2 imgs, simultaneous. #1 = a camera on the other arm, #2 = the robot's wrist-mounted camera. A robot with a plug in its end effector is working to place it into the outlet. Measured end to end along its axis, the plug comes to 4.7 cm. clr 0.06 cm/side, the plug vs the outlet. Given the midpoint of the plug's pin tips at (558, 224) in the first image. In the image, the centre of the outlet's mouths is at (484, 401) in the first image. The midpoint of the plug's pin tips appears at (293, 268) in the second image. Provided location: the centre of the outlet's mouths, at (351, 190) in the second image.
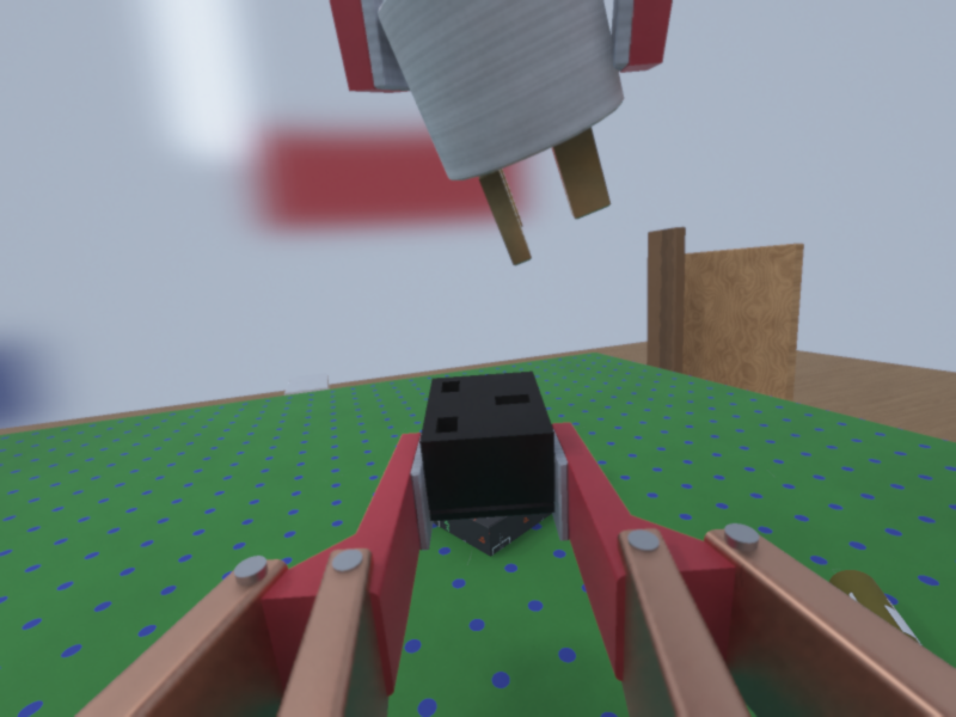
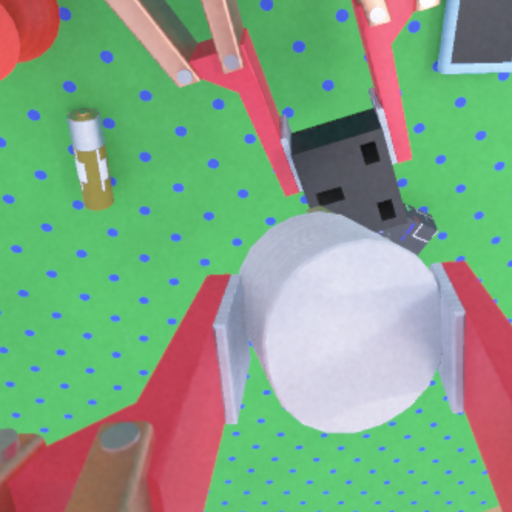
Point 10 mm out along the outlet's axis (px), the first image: (481, 366)
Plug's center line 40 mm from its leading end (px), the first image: (490, 14)
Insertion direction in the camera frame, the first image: [0.07, 0.93, 0.36]
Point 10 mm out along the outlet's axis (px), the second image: (354, 203)
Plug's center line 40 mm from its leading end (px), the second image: (346, 324)
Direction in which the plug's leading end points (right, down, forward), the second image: [-0.30, -0.13, 0.94]
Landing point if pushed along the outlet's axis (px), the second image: (293, 196)
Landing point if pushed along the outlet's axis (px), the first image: (558, 403)

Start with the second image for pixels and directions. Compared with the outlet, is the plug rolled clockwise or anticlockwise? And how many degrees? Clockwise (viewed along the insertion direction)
Clockwise, 4 degrees

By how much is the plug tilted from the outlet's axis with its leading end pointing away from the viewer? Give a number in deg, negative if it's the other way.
15

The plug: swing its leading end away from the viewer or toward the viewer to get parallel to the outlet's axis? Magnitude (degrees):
Toward, 15 degrees

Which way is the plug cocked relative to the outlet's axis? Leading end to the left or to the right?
Left

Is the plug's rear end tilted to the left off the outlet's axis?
No

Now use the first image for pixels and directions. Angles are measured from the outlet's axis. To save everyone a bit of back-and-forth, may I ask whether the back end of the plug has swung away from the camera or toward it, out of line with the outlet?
Toward
